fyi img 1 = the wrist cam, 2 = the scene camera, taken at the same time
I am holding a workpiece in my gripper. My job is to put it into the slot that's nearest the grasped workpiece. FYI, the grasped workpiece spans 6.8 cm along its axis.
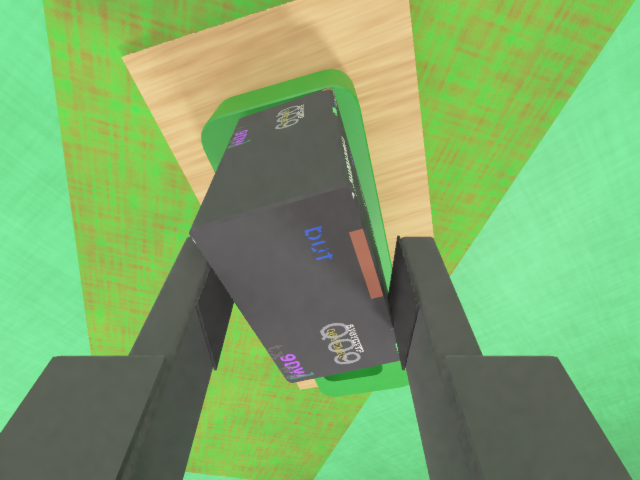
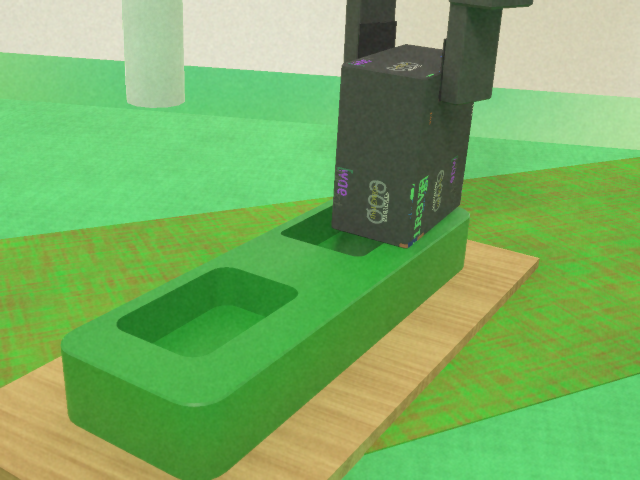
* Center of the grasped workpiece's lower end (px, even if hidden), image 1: (311, 177)
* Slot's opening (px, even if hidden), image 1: (294, 214)
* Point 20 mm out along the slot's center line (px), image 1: (291, 242)
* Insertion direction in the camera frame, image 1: [0.00, -0.60, 0.80]
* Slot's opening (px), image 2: (357, 222)
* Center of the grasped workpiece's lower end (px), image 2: (398, 216)
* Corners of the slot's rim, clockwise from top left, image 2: (276, 233), (355, 193), (431, 211), (360, 258)
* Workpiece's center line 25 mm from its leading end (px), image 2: (404, 161)
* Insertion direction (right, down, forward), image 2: [-0.04, 0.92, 0.39]
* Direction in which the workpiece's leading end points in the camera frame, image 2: [-0.05, 0.91, 0.41]
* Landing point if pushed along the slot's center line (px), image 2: (398, 218)
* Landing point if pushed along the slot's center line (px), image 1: (311, 176)
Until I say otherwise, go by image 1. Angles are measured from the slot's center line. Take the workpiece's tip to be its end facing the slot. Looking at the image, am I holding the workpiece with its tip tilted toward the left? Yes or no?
Yes
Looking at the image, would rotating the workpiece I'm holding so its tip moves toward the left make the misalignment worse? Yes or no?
Yes
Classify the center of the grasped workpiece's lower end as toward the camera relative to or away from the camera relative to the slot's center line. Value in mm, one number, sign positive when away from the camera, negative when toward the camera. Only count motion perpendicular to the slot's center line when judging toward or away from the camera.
-18.3
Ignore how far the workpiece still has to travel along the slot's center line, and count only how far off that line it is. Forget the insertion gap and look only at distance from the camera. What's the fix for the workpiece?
Move it away from the camera.
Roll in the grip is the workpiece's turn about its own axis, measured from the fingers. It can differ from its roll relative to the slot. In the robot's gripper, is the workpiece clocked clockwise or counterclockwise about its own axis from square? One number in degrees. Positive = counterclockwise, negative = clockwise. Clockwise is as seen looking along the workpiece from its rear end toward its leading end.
18
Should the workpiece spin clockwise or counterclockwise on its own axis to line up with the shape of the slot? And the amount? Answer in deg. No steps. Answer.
Clockwise, 3 degrees
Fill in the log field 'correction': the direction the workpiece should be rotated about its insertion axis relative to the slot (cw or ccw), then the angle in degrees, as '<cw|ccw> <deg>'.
cw 3
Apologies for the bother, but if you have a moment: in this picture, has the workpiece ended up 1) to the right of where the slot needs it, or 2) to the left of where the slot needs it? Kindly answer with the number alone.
1
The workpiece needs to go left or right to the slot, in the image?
Left
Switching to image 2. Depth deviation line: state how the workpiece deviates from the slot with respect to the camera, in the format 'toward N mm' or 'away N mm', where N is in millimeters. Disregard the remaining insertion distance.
away 8.3 mm
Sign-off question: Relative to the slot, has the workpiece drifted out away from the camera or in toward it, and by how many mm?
Out away from the camera, 8.3 mm
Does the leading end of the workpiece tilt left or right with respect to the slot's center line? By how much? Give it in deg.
Left, 1 degree
